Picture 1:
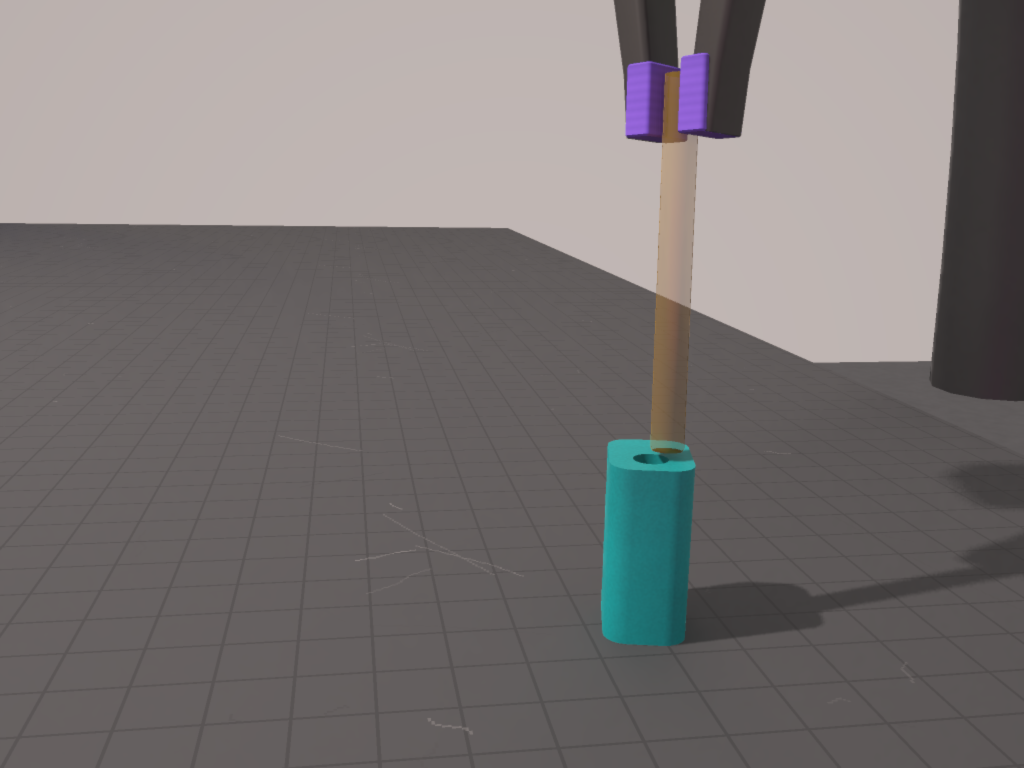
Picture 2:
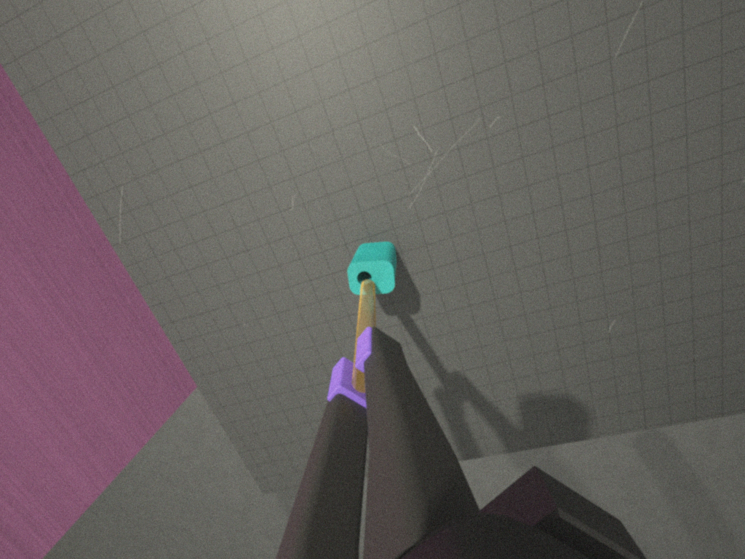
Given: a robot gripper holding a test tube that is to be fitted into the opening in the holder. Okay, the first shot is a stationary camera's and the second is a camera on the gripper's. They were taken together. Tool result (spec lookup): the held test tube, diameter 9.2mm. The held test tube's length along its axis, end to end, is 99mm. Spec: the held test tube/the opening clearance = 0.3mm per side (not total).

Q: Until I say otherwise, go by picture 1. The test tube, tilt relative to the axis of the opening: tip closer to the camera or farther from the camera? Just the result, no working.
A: Closer
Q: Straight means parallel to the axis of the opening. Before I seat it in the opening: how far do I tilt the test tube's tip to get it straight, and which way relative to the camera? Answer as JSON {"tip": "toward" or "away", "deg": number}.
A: {"tip": "away", "deg": 5}
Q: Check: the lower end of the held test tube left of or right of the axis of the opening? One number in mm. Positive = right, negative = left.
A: 4.2
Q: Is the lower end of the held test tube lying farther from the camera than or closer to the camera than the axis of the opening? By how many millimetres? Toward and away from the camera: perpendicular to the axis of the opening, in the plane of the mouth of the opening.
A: 2.4 mm farther
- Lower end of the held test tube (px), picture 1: (667, 450)
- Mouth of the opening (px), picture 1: (650, 459)
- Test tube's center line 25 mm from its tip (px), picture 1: (670, 358)
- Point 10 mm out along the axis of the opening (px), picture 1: (652, 423)
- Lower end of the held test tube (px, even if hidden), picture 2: (368, 285)
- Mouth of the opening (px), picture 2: (364, 278)
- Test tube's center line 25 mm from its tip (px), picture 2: (367, 301)
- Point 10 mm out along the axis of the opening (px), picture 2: (362, 283)
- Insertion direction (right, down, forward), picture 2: [0.09, -0.35, 0.93]
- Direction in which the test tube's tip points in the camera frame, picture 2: [0.00, -0.34, 0.94]
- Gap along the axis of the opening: 1.9 mm
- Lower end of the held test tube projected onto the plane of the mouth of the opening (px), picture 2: (368, 284)
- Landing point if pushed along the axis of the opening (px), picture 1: (666, 457)
